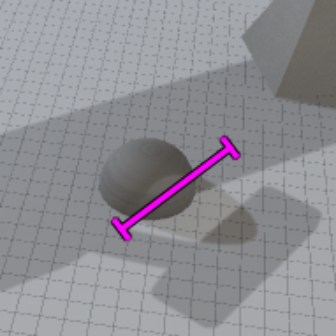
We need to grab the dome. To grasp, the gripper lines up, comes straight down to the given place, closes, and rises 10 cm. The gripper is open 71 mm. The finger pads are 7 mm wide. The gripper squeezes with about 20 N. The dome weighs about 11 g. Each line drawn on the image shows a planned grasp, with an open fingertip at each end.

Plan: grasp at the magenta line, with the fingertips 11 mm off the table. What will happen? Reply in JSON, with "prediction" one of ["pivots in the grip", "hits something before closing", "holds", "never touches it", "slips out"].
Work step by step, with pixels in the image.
Open fingertips: (121, 229) and (229, 147)
Way in: clear.
The fingers overlap it by 5 mm from their tips.
They meet a corner or a slope.
That's too steep for friction to hold.
Answer: {"prediction": "slips out"}
